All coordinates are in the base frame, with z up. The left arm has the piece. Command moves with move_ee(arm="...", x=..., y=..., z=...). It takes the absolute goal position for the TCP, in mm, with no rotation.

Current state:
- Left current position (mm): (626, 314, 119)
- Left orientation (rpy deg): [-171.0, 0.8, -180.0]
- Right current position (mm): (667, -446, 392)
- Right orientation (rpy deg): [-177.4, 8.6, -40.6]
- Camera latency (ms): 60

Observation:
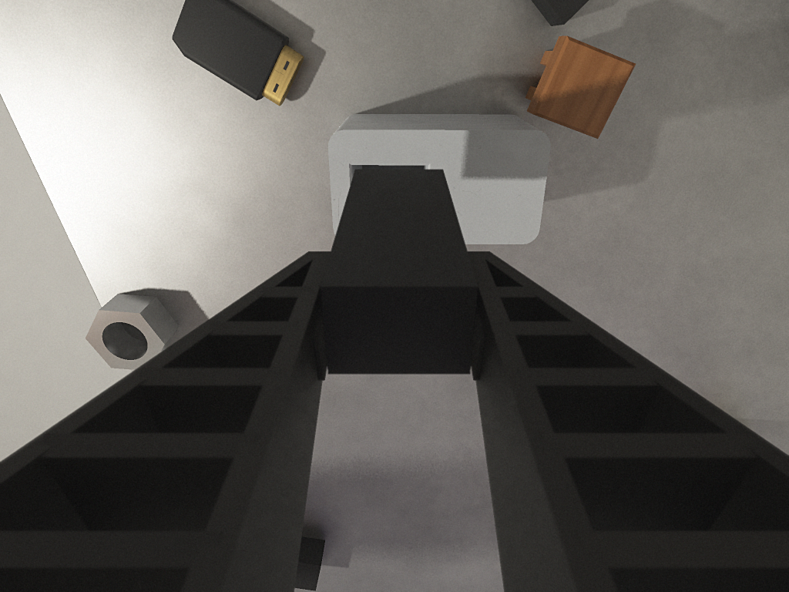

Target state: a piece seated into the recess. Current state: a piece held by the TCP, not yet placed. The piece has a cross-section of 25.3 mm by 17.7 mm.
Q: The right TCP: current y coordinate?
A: -446 mm
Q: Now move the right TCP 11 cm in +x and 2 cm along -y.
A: move_ee(arm="right", x=777, y=-466, z=392)
